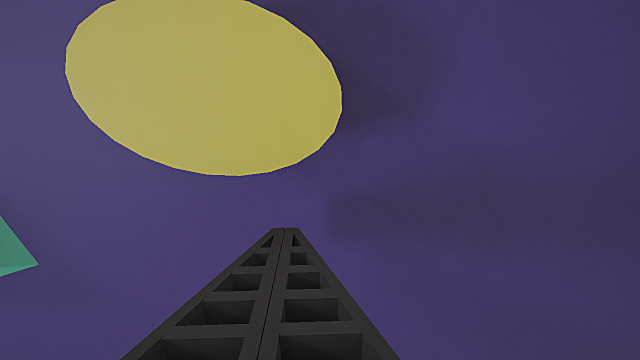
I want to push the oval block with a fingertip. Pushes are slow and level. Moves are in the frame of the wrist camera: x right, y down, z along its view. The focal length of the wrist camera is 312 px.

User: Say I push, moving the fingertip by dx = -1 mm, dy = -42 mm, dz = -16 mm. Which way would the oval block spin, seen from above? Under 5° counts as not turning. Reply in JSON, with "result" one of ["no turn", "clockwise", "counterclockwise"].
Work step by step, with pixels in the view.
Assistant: The push goes from (286, 249) to (278, 123).
In the view, it goes mostly up.
The center of mass is at (227, 85).
The push's line passes right of the center of mass.
Pushing up, right of the center of mass, turns it counterclockwise.
Answer: {"result": "counterclockwise"}

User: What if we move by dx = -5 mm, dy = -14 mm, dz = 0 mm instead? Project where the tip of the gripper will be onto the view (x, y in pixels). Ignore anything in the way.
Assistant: (271, 210)

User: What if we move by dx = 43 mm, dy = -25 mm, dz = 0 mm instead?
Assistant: (407, 178)
